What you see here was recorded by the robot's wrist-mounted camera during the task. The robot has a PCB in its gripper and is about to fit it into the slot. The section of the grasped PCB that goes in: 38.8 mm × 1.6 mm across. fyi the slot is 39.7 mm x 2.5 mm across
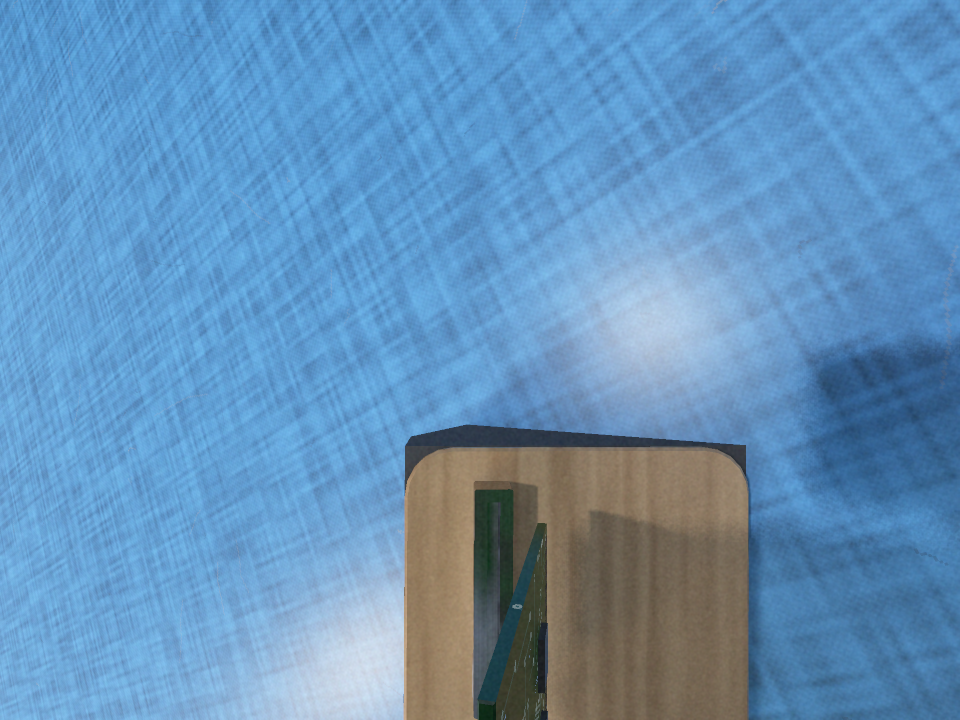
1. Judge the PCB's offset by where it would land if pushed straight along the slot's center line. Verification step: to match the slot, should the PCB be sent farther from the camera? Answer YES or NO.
NO
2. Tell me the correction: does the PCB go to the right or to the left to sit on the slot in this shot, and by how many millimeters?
To the left, 7.9 millimeters
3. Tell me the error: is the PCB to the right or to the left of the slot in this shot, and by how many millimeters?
To the right, 7.9 millimeters
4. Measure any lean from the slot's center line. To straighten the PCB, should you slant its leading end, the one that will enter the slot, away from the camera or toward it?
toward
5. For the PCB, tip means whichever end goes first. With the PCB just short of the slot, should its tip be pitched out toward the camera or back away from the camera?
Out toward the camera
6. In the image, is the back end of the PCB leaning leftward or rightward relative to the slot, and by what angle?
Leftward, 14°
